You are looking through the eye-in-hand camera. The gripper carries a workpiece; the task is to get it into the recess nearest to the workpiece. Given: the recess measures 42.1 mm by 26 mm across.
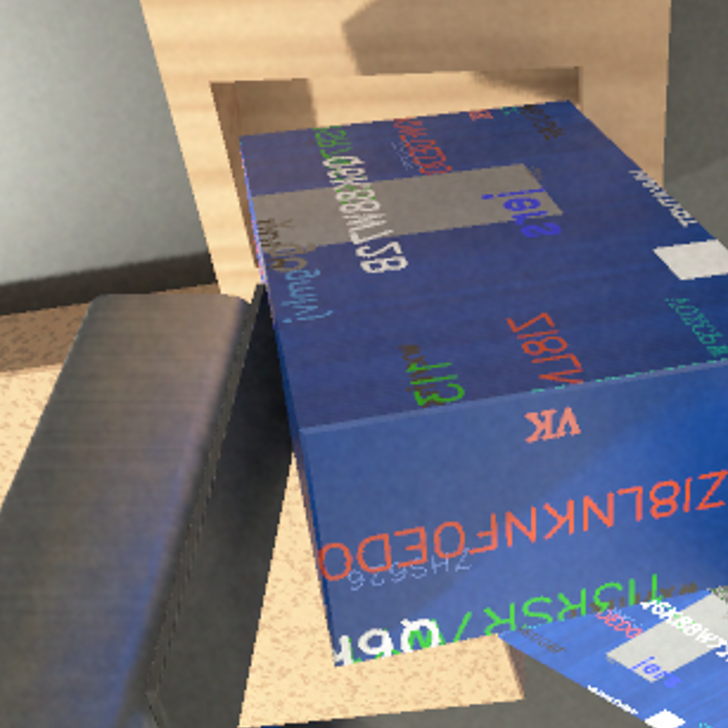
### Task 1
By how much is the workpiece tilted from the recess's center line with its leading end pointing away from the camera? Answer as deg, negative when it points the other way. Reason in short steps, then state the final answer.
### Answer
Leading end at [414, 205]
50 mm back along its center line: [534, 429]
If it were straight, that would be at [375, 538]
The difference has a component of 101.2 px towards the camera
At about 8.43 px/mm, that's 101.2 / 8.43 = 12.0 mm
Its back end leans asin(12.0 / 50) = 14° that way, so its leading end points away from the camera
Final answer: 14
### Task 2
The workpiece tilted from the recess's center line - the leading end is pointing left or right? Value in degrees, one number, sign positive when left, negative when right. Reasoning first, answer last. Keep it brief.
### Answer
Leading end at [414, 205]
50 mm back along its center line: [534, 429]
If it were straight, that would be at [375, 538]
The difference has a component of 139.0 px right
At about 12.28 px/mm, that's 139.0 / 12.28 = 11.3 mm
Its back end leans asin(11.3 / 50) = 13° that way, so its leading end points left
Final answer: 13
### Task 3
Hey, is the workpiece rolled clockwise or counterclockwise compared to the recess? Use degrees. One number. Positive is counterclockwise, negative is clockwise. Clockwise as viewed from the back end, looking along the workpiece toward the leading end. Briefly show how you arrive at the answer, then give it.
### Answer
Across its leading end, its midline runs from [252, 225] to [568, 185]
Matched to the recess, that would run from [253, 232] to [567, 179]
So it's rolled about 3° clockwise
Final answer: -3
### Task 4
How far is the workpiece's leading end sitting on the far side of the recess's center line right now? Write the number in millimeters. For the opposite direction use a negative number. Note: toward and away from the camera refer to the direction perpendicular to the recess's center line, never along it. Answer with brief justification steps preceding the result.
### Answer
Leading end at [414, 205], recess at [407, 174]
Gap along the axis ≈ 7.8 mm
Pushed straight in, it lands at [419, 169]
Its miss has a component of 7.0 px towards the camera
Scale that way ≈ 7.18 px/mm
Offset = 7.0 / 7.18 = 1.0 mm
Final answer: -1.0
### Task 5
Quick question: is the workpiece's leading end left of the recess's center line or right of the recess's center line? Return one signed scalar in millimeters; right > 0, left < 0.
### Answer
1.3
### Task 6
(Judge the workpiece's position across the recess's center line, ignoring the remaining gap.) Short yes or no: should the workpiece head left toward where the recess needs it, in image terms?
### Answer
Yes
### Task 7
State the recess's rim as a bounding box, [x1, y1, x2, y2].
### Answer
[209, 66, 583, 268]
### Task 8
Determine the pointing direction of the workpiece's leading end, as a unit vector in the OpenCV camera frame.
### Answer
[-0.26, -0.50, 0.83]
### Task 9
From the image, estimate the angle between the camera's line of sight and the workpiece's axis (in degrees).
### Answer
23°
